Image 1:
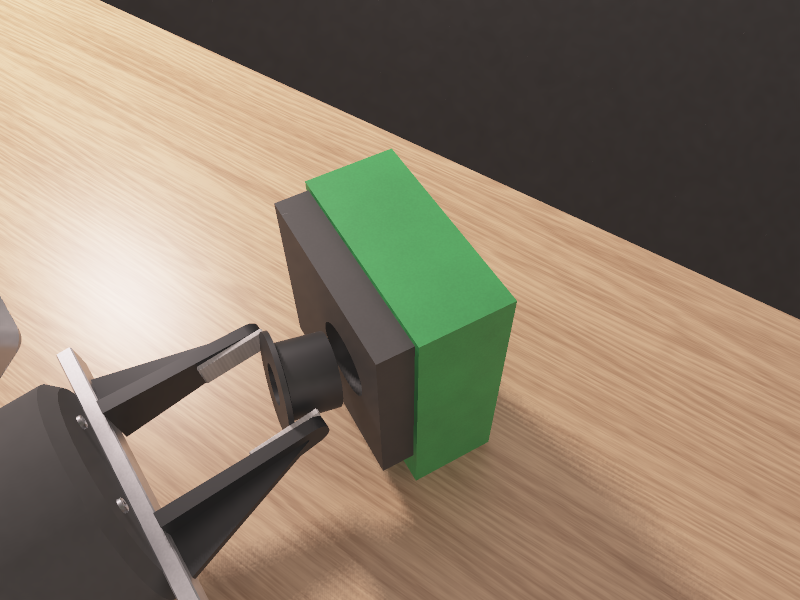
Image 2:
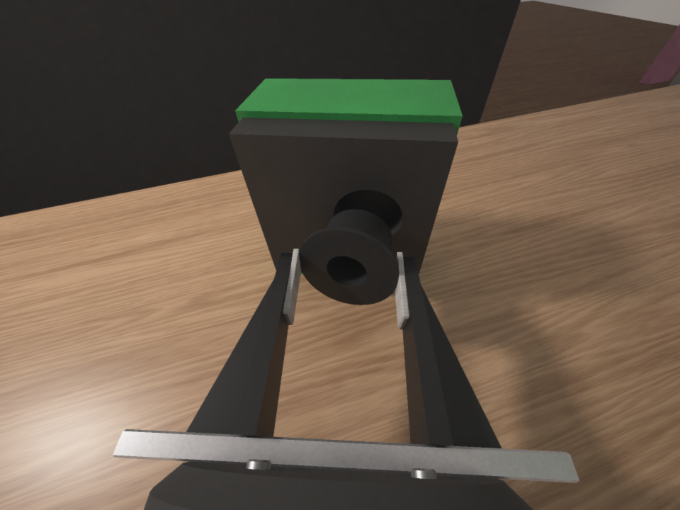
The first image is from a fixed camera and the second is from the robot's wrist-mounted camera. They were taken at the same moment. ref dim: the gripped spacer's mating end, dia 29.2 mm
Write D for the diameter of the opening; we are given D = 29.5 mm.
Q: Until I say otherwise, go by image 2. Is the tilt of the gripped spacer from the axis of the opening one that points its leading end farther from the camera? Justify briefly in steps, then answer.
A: If it were straight, the gripped spacer would be seen about 46° from end-on
It's seen about 40° from end-on
Its rear end leans 46 - 40 = 6° closer to the camera, so its leading end points farther from the camera
Final answer: Yes
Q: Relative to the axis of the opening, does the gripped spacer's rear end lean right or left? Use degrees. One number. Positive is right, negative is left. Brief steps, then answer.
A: Leading end at [359, 237]
20 mm back along its center line: [347, 269]
If it were straight, that would be at [353, 274]
The difference has a component of 6.8 px left
At about 2.57 px/mm, that's 6.8 / 2.57 = 2.6 mm
Its rear end leans asin(2.6 / 20) = 7° that way, so its leading end points right
Final answer: -7
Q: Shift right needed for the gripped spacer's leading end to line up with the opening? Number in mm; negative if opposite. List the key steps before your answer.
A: Leading end at [359, 237], opening at [367, 218]
Gap along the axis ≈ 4.6 mm
Pushed straight in, it lands at [360, 230]
Its miss has a component of 5.6 px left
Scale that way ≈ 2.29 px/mm
Offset = 5.6 / 2.29 = 2.4 mm
Final answer: 2.4
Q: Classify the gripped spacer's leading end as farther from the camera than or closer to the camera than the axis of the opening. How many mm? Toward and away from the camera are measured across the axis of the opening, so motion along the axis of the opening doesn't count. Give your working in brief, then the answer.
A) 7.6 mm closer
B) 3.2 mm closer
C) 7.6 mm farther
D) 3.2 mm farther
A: Image 2: leading end at [359, 237], opening at [367, 218]
Image 1: leading end at [330, 368], opening at [343, 358]
Let g be the gap along the axis, d the offset away from image 2's camera, and s the offset to the right in image 2
s ≈ -2.5 mm
In image 2 it looks 8.7 mm out along the axis: 0.66 g + 0.75 d + 0.01 s = 8.7
In image 1 it looks 5.9 mm out along the axis: 0.98 g + 0.16 d - 0.08 s = 5.9
Solving: g = 4.6 mm, d = 7.6 mm
Final answer: C
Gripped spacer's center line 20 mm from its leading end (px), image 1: [277, 383]
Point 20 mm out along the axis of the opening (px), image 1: [292, 382]
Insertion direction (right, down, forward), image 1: [0.87, -0.39, 0.29]
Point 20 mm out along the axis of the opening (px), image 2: [363, 253]
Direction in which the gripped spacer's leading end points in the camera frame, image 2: [0.27, -0.66, 0.70]
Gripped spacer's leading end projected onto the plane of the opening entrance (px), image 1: [341, 363]
